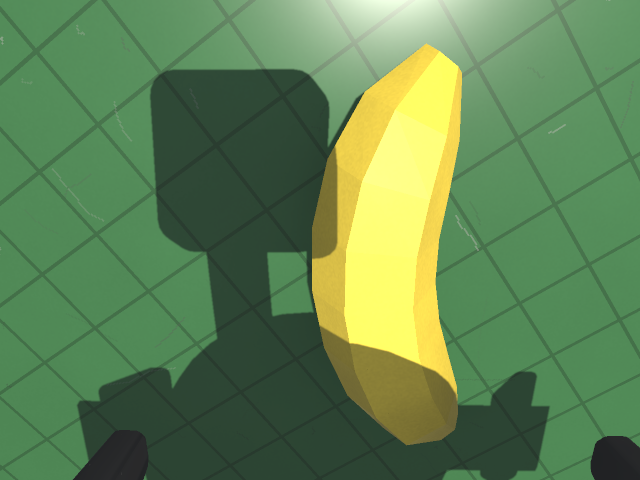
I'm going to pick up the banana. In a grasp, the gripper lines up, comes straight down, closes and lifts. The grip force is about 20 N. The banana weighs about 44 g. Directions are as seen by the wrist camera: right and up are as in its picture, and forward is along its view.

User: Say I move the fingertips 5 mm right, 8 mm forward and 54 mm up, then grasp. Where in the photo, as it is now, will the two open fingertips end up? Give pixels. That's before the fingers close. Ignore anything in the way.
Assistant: [180, 204] and [594, 207]

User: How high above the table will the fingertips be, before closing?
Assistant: 10 mm

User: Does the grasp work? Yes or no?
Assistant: Yes
